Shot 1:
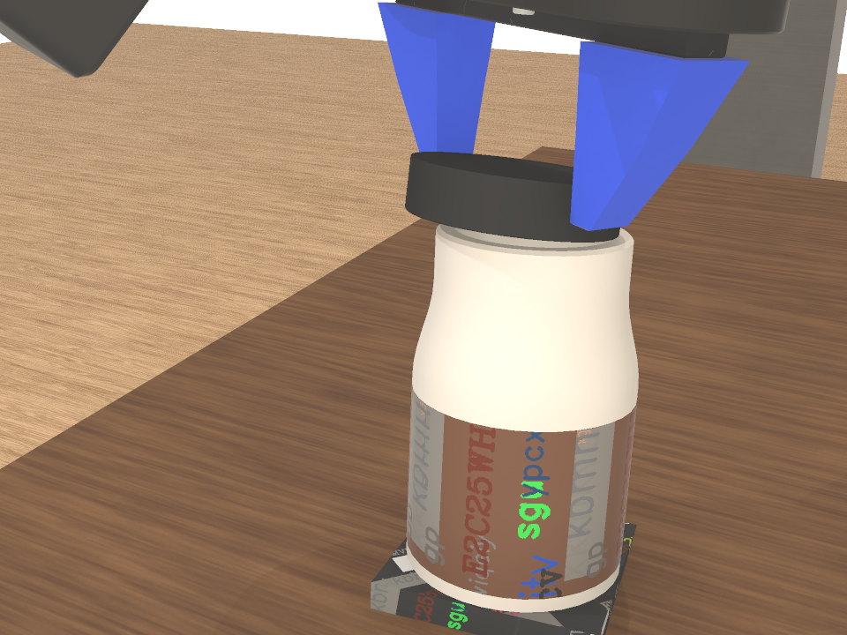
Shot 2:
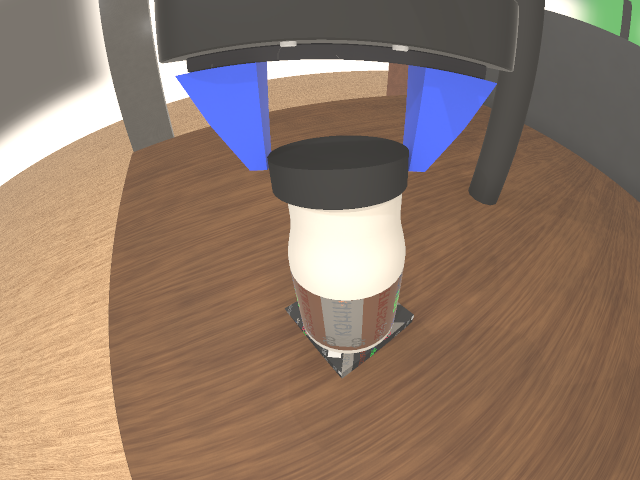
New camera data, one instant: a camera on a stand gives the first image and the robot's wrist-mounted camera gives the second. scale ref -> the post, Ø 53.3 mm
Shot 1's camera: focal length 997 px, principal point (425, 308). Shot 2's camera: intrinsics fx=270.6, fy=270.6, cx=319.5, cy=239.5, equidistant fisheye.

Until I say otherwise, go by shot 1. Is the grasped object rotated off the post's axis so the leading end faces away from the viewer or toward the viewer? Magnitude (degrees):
3° toward
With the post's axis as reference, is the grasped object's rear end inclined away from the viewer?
Yes
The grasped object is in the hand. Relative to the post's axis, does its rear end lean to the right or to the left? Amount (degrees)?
4° right
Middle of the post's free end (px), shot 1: (534, 229)
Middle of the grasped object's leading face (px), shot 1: (511, 220)
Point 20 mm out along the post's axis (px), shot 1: (539, 155)
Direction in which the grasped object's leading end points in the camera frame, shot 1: [-0.12, 0.96, 0.24]
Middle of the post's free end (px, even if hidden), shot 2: (343, 179)
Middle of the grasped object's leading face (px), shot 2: (339, 180)
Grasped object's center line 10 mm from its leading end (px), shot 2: (338, 158)
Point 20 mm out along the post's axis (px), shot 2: (341, 137)
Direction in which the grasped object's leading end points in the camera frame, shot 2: [0.08, 0.84, 0.54]
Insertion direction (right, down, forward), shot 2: [0.09, 0.79, 0.61]
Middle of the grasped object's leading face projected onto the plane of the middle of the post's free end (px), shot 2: (339, 186)
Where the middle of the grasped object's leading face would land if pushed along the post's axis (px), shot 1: (510, 230)
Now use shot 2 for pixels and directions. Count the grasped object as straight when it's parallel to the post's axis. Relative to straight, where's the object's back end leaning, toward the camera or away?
It's leaning away from the camera.
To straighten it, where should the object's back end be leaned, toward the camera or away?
It should be leaned toward the camera.
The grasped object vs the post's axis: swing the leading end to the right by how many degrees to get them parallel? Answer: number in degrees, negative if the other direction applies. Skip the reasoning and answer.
0
